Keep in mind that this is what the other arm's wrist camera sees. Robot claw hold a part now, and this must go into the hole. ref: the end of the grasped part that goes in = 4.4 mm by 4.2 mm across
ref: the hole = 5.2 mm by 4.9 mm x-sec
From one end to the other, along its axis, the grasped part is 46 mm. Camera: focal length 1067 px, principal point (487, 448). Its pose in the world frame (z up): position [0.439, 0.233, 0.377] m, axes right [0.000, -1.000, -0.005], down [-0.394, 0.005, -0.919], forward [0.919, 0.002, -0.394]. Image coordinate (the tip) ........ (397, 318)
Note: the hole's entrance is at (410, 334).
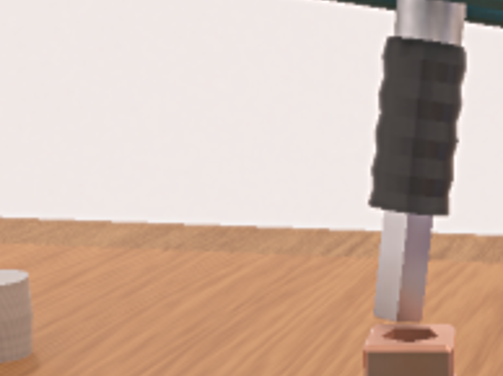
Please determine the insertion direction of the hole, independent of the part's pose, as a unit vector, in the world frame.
[-0.04, 0.01, -1.00]
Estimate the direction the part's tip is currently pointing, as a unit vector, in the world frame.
[-0.11, 0.13, -0.98]
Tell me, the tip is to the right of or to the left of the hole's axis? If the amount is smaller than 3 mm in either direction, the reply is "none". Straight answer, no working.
none
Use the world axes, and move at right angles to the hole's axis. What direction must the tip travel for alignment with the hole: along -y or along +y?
-y
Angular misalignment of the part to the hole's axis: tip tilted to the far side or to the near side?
near side
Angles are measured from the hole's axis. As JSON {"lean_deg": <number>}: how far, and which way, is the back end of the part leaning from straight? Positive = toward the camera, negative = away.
{"lean_deg": -3.3}
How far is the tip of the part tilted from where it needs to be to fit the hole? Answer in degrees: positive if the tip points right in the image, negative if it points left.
-7.7°
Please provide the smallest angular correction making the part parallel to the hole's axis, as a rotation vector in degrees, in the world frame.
[-7, -4, 0]
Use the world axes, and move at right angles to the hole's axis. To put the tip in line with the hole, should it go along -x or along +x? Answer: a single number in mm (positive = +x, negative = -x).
-4
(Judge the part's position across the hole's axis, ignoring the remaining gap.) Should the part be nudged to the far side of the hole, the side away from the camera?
No
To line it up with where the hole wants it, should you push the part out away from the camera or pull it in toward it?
Pull in
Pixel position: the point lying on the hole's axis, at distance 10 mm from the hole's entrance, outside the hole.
(407, 220)
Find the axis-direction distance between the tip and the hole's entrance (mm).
0
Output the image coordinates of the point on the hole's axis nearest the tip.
(410, 329)
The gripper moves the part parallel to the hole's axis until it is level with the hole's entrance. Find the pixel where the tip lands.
(398, 322)
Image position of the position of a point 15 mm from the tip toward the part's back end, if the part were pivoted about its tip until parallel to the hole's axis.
(392, 150)
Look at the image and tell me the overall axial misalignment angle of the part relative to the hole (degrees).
8.4
